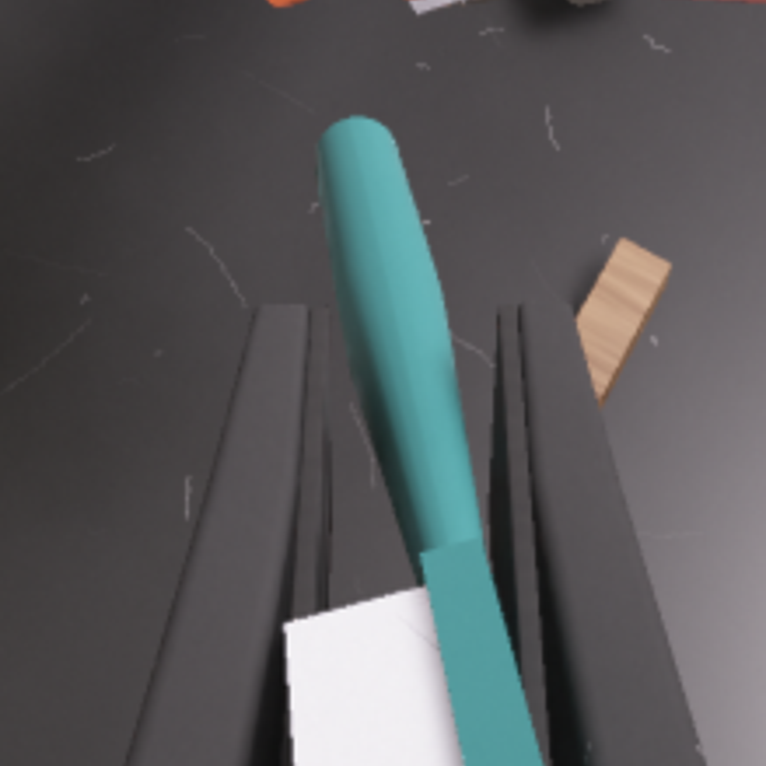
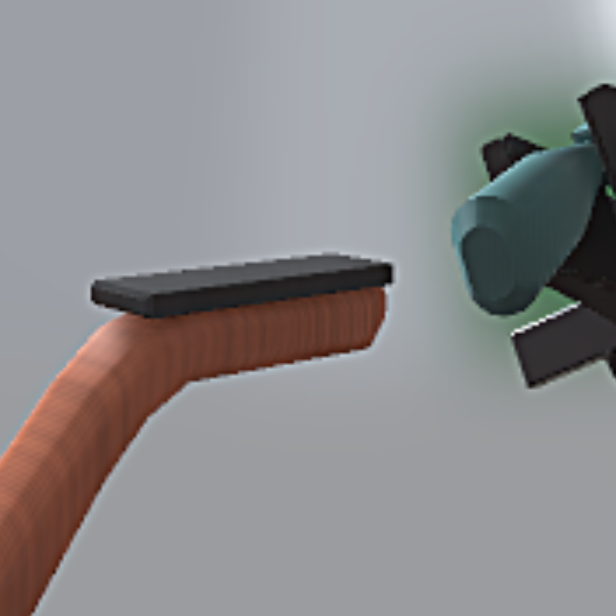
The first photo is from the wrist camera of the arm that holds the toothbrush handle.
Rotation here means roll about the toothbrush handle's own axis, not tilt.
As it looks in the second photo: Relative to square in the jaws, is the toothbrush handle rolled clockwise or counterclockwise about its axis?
clockwise

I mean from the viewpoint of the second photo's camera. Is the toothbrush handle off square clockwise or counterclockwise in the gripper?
clockwise
